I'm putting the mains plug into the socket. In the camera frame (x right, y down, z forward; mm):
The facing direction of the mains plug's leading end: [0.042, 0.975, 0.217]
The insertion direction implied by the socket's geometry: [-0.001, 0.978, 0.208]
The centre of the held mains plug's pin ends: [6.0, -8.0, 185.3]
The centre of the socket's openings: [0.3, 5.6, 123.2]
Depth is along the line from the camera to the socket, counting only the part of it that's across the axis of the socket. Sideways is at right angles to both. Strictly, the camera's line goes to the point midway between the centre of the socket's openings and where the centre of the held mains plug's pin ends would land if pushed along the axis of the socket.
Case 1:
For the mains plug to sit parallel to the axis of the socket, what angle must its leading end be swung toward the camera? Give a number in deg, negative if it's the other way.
+0.6

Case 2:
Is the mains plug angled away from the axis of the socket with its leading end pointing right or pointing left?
Right

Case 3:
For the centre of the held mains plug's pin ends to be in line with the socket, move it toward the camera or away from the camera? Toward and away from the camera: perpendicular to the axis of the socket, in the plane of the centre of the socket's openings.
Toward

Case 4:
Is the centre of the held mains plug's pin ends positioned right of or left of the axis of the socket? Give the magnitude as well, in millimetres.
Right, 4.3 mm
